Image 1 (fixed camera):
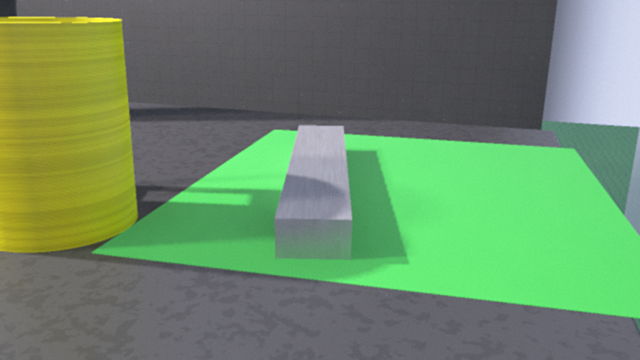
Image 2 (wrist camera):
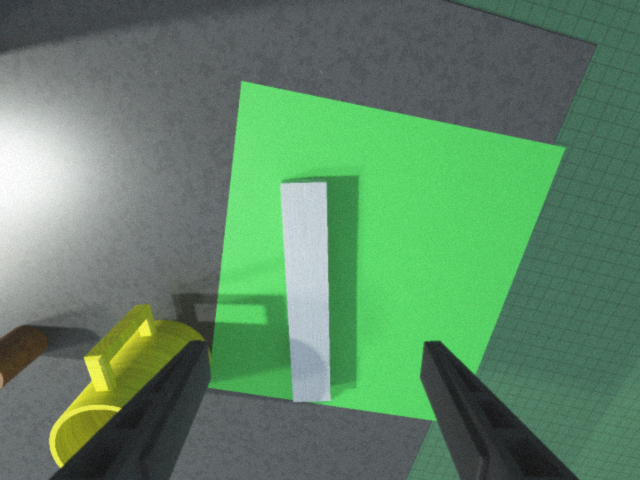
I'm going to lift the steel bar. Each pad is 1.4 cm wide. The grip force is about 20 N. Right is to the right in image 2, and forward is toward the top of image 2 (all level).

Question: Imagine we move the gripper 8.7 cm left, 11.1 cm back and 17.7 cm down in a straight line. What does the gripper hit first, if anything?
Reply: The mug
